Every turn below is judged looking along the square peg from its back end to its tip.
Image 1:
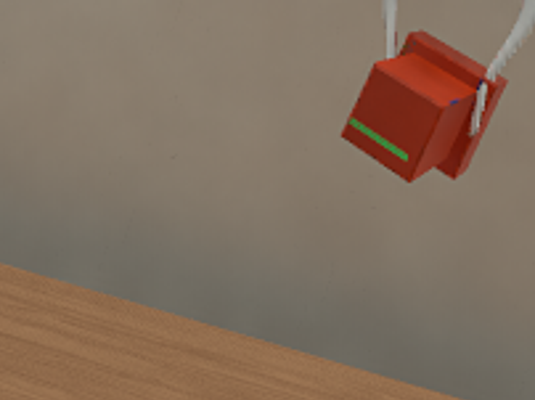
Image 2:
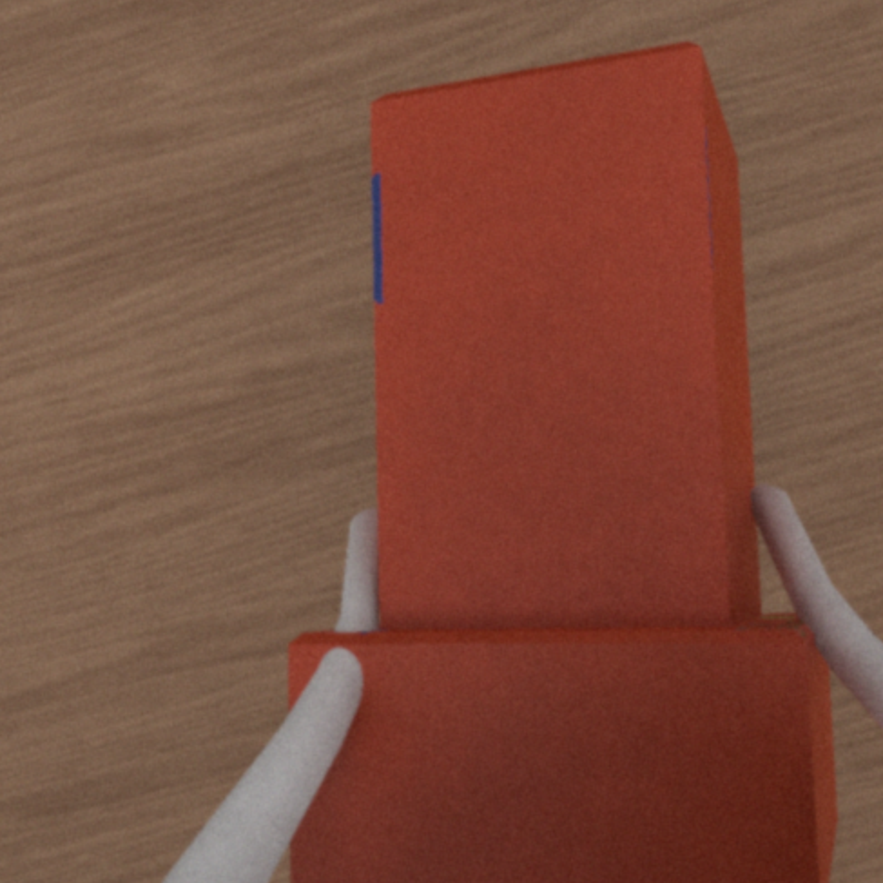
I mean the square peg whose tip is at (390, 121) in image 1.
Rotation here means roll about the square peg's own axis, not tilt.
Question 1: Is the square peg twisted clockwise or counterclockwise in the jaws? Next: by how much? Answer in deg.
counterclockwise, 17°
